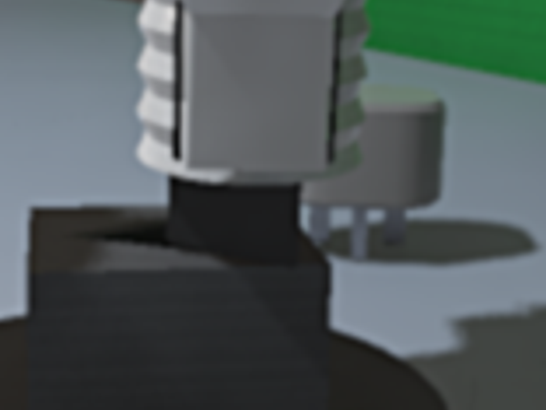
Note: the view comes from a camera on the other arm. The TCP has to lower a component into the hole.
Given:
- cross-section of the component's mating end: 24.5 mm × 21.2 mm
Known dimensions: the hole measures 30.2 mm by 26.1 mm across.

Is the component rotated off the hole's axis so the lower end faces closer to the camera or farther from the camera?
Farther
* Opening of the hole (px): (169, 233)
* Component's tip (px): (247, 244)
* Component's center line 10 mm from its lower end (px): (249, 190)
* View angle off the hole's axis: 75°
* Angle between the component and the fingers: 0°
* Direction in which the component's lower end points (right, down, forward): [-0.04, 0.96, 0.28]
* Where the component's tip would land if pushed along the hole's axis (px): (247, 251)
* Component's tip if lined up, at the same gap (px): (169, 227)
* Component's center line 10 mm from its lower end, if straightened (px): (248, 189)
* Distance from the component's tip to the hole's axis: 18.3 mm
